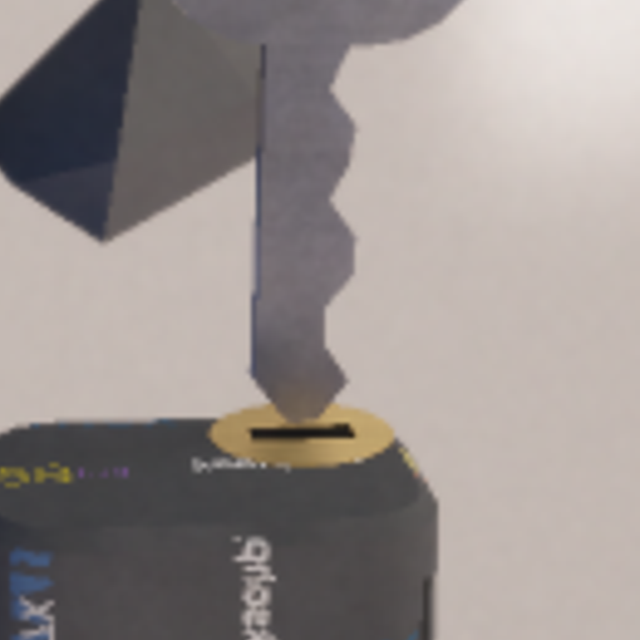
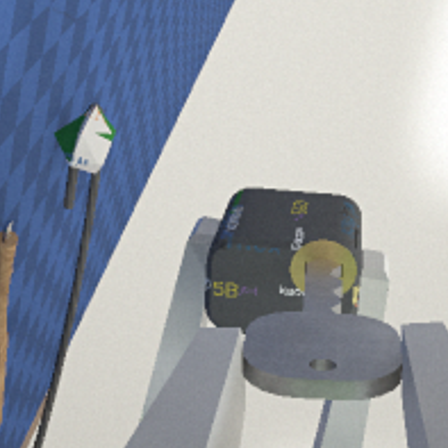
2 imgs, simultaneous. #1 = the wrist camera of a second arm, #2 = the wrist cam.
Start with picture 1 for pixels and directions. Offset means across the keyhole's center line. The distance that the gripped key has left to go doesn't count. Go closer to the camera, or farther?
Closer.
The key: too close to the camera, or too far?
Too far
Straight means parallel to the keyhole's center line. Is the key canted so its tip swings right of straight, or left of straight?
Left
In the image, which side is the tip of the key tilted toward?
Left
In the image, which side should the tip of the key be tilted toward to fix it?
Right
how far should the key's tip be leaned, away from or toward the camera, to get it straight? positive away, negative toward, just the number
+3°
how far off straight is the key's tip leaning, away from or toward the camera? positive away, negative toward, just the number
-3°
